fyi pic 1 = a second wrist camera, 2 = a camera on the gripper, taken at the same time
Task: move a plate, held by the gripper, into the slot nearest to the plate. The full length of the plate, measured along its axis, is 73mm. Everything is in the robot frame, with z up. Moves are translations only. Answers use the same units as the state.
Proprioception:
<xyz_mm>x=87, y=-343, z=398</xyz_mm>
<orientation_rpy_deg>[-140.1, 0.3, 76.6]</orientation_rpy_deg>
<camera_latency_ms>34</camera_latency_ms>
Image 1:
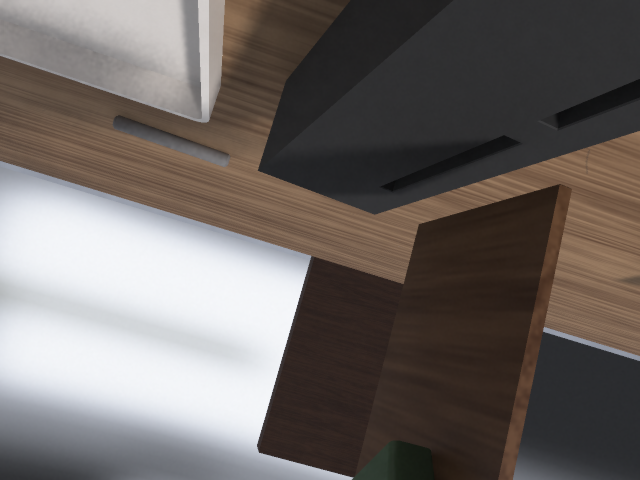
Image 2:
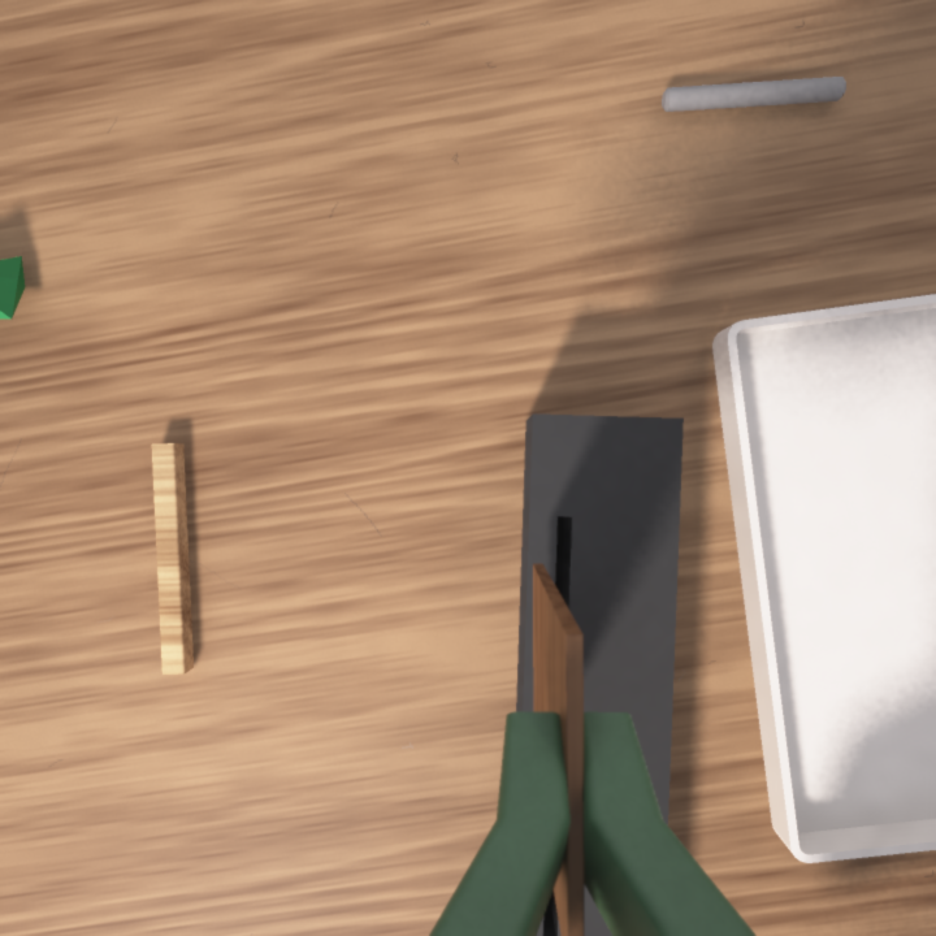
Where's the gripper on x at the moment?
87

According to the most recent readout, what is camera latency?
34 ms
